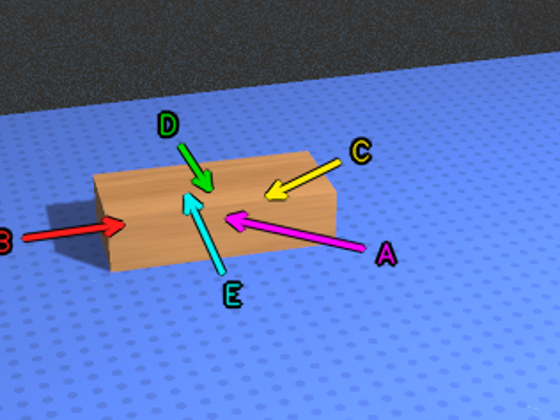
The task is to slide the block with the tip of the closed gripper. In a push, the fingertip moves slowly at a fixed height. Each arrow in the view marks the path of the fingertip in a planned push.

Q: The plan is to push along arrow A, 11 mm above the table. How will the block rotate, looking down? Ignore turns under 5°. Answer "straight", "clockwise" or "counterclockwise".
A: counterclockwise
